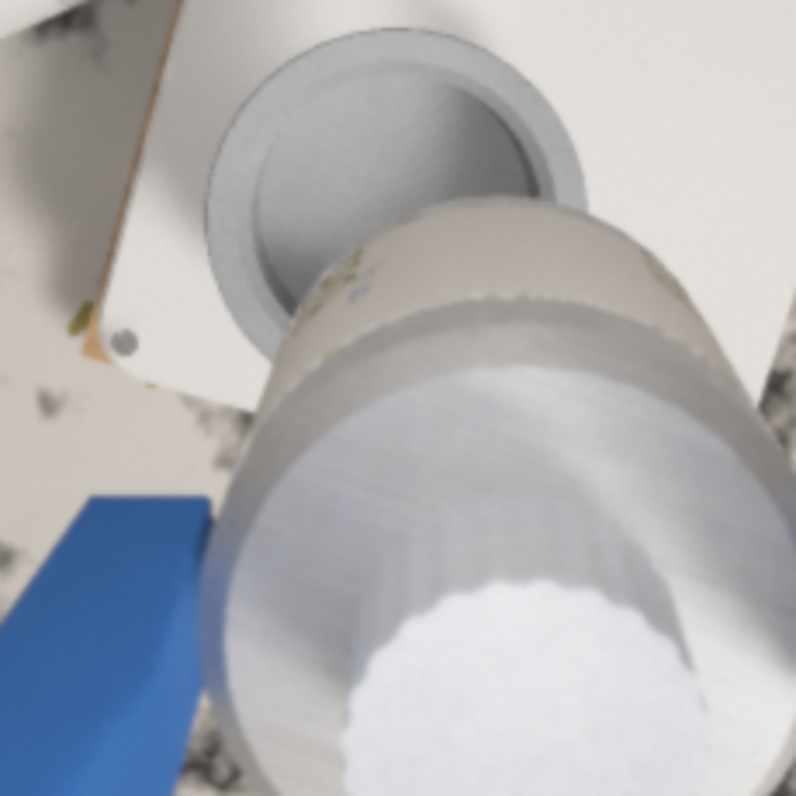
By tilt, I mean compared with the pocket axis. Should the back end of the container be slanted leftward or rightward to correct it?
It should be slanted rightward.
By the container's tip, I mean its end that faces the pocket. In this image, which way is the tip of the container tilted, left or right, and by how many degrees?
Right, 3 degrees
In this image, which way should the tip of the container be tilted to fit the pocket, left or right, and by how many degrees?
Left, 3 degrees
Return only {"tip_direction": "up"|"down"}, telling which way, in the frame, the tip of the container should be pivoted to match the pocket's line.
{"tip_direction": "down"}
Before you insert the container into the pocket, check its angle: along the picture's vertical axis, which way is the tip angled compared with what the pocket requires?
Up
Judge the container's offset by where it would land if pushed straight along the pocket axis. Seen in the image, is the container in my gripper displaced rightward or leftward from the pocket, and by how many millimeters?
Rightward, 6 mm
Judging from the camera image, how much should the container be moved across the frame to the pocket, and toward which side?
6 mm toward the left
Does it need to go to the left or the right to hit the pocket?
left
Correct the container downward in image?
No
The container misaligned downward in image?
Yes
